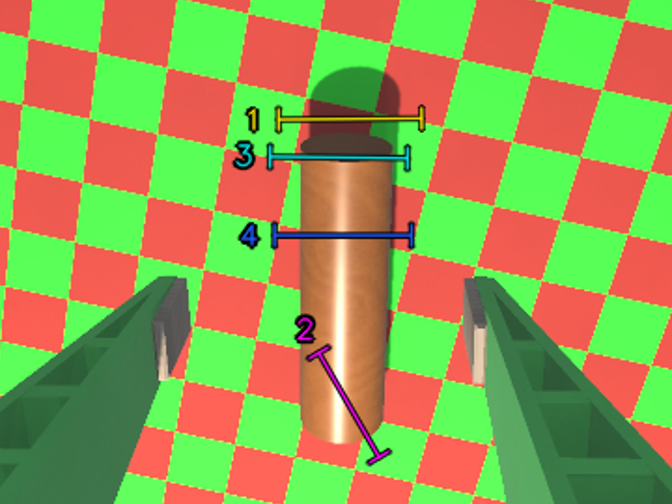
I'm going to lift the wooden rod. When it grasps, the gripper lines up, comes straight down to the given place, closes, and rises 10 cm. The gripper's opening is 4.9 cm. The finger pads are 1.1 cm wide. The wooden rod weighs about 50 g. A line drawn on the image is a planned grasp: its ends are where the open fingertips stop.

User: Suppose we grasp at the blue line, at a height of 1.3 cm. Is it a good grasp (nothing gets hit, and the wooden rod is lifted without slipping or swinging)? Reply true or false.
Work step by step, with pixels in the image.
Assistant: Open fingertips: [274, 235] and [411, 235]
Way in: clear.
The fingers overlap it by 1.9 cm from their tips.
Width at the pads: 3.1 cm
Once gripped, the pads press on it head-on.
Weight: about 50 g
Center of mass: [344, 287], 1.9 cm horizontally from the middle of where it's gripped
The pads can hold that.
Answer: true
